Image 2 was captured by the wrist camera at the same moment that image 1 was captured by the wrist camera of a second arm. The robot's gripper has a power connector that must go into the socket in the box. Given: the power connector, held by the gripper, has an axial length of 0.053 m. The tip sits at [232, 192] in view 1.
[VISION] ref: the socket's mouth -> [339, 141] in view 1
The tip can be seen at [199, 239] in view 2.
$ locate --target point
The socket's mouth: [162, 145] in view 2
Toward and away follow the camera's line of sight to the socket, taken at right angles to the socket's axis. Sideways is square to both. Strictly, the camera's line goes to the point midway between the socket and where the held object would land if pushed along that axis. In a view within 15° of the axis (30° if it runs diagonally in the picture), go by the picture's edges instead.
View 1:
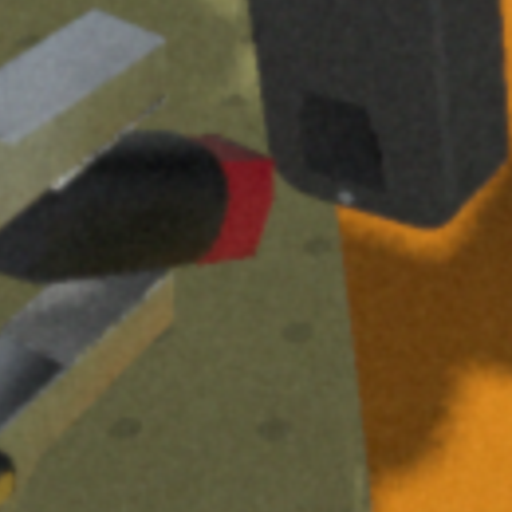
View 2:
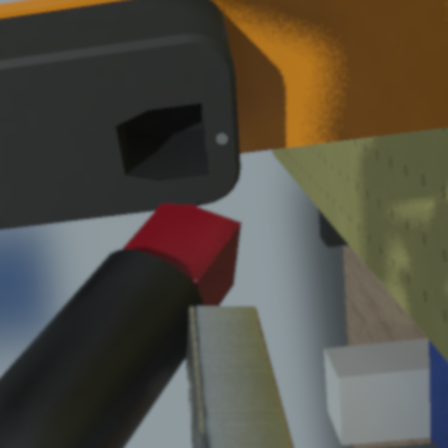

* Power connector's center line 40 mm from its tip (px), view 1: [67, 206]
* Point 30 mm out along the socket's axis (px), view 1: [222, 250]
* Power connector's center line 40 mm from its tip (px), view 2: [69, 405]
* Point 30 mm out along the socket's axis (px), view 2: [169, 258]
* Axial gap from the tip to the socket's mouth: 13.1 mm
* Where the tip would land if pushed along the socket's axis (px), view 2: [194, 193]
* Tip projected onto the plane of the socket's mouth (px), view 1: [282, 147]

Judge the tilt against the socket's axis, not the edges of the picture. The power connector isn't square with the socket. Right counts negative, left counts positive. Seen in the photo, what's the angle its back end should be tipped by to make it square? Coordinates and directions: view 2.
-31°

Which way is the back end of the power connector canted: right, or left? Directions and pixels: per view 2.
It's canted left.

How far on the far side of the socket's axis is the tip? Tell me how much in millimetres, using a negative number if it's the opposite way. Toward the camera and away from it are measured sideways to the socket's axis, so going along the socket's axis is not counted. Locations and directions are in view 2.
11.0

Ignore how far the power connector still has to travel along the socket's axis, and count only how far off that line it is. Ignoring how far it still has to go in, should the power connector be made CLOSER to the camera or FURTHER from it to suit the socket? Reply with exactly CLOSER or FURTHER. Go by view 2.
CLOSER

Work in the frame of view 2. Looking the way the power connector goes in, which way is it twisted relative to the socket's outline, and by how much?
Clockwise, 9°

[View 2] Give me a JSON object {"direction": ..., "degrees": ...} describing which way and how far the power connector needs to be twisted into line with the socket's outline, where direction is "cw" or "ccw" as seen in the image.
{"direction": "ccw", "degrees": 9}

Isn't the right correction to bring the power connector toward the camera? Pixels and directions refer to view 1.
Yes
